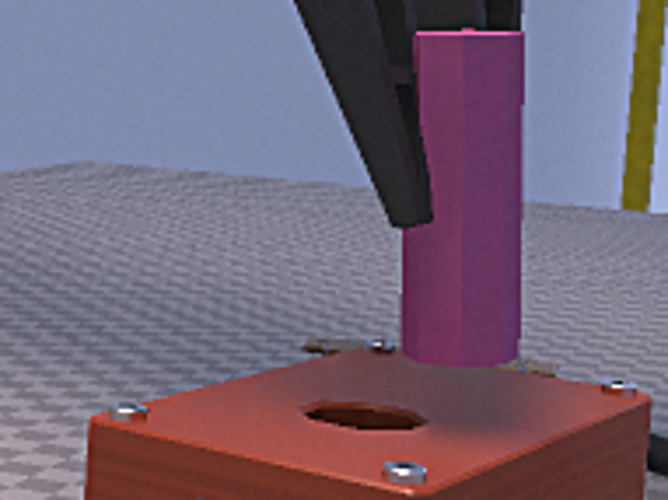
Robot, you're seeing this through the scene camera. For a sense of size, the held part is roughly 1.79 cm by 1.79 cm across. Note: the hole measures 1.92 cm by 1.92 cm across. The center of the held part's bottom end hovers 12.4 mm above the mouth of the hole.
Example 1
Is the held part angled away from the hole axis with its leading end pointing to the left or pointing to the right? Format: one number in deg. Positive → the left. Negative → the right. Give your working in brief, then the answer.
Leading end at [459, 355]
50 mm back along its center line: [463, 58]
If it were straight, that would be at [483, 58]
The difference has a component of 20.5 px to the left
At about 6.25 px/mm, that's 20.5 / 6.25 = 3.3 mm
Its upper end leans asin(3.3 / 50) = 4° that way, so its leading end points to the right
Final answer: -4
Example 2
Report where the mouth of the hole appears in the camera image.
[362, 415]
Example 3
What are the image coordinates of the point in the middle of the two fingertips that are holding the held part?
[452, 226]
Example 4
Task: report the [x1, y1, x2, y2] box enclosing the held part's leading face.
[403, 343, 517, 367]
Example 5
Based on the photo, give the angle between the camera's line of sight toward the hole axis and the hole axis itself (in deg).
78°
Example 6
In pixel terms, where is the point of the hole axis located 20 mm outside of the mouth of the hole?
[371, 301]
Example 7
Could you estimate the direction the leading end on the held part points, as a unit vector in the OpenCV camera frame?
[0.02, 0.99, 0.12]
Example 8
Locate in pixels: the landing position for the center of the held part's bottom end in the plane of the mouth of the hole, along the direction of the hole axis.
[454, 427]
